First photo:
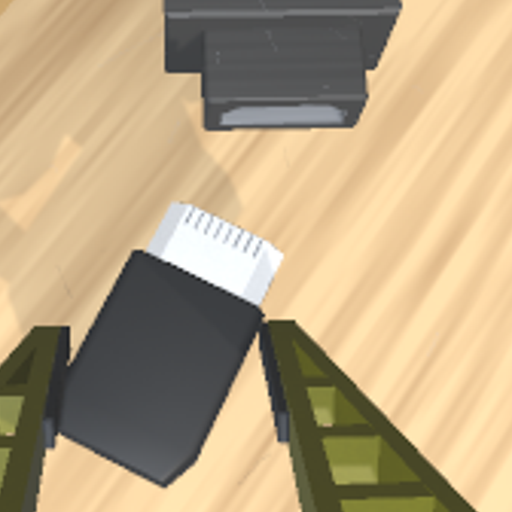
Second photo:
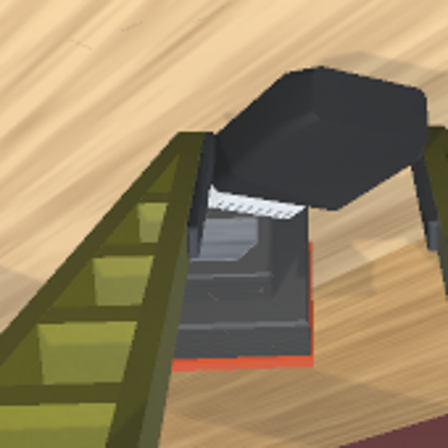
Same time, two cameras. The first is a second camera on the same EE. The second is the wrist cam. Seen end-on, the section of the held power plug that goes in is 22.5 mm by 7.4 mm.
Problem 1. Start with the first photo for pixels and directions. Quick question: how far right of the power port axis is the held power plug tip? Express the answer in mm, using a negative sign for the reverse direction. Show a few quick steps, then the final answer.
Tip at [227, 228], power port at [283, 115]
Gap along the axis ≈ 22.3 mm
Pushed straight in, it lands at [222, 116]
Its miss has a component of 60.9 px left
Scale that way ≈ 5.26 px/mm
Offset = 60.9 / 5.26 = 11.6 mm
Answer: -11.6
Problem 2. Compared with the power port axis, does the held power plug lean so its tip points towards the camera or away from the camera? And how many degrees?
Away, 7 degrees
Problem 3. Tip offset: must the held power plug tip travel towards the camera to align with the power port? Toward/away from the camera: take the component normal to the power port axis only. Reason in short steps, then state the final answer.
The first photo: tip at [227, 228], power port at [283, 115]
The second photo: tip at [248, 194], power port at [197, 240]
Let g be the gap along the axis, d the offset away from the first photo's camera, and s the offset to the right in the first photo
s ≈ -11.6 mm
In the first photo it looks 20.0 mm out along the axis: 0.92 g + 0.38 d + 0.01 s = 20.0
In the second photo it looks 5.2 mm out along the axis: 0.37 g + 0.91 d + 0.17 s = 5.2
Solving: g = 22.4 mm, d = -1.2 mm
Answer: No
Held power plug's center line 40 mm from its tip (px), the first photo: [125, 429]
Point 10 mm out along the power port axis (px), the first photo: [286, 164]
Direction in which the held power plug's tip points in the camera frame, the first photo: [0.44, -0.81, 0.39]
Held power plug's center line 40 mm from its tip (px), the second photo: [355, 115]
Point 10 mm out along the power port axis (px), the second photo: [192, 221]
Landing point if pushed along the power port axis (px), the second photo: [255, 238]
